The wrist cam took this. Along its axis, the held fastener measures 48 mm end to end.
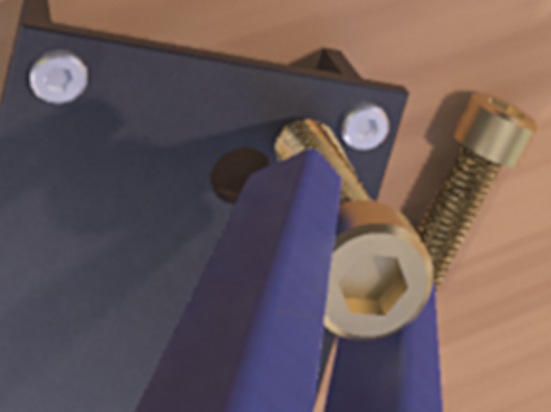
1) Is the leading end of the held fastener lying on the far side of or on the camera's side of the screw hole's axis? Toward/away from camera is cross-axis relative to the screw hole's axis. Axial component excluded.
camera's side
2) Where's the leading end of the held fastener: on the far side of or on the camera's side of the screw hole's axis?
camera's side
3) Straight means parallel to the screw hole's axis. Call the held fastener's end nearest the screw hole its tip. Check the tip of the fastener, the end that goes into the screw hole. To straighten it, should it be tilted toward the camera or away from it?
Toward the camera
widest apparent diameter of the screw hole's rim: 65 px
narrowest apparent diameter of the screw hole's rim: 56 px
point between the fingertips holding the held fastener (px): [346, 225]
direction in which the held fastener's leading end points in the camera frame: [-0.32, -0.21, 0.92]
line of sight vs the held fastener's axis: 18.6 degrees
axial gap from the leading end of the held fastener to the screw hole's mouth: 0.003 m
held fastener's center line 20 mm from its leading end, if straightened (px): [342, 210]
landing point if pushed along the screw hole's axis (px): [300, 139]
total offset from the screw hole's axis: 0.009 m
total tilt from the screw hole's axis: 7.9 degrees
